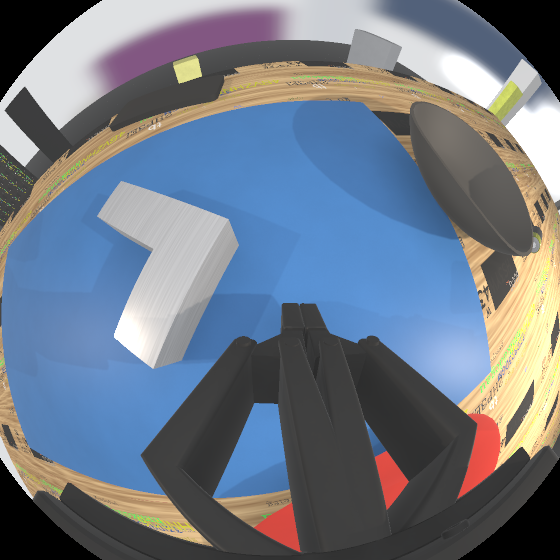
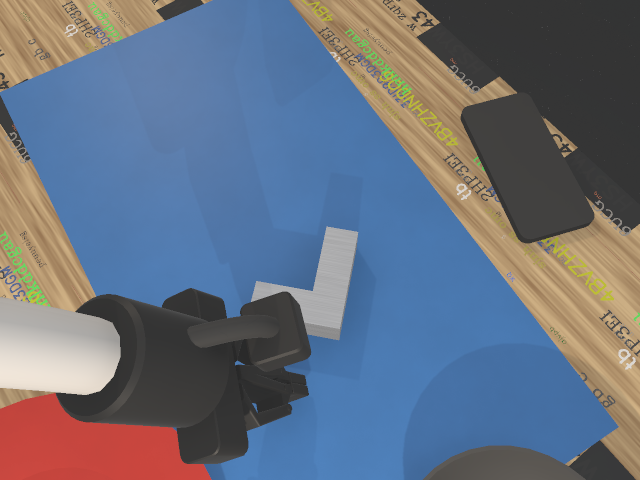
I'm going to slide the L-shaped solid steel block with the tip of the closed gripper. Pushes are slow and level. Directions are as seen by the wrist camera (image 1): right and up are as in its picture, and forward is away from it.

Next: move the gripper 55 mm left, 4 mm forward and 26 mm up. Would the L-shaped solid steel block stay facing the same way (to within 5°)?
Yes

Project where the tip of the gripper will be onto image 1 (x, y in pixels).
(195, 275)

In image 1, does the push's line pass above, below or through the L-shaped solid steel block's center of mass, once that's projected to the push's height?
Through it
